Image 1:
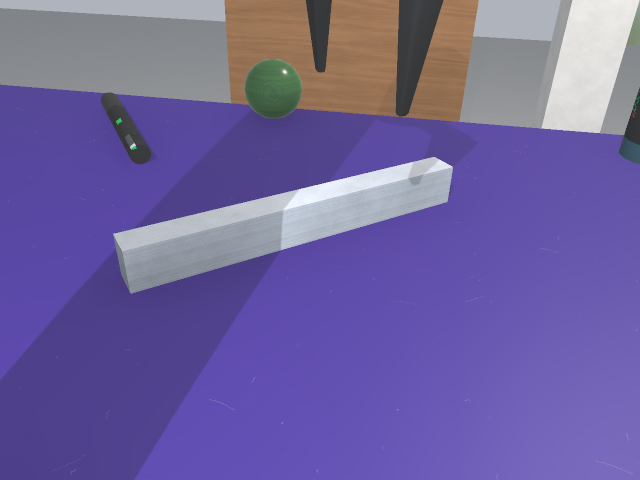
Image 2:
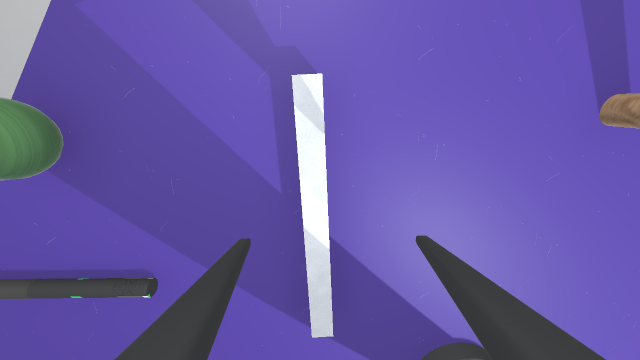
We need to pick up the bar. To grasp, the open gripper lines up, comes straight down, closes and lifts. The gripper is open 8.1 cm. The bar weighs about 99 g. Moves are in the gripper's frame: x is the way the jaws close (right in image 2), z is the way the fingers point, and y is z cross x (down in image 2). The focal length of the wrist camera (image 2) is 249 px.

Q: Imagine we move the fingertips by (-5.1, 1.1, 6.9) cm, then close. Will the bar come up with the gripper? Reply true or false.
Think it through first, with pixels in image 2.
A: Open fingertips: (205, 205) and (313, 204)
Their height above the table: 2.0 cm
Way in: a finger hits the bar at (314, 210).
Answer: false
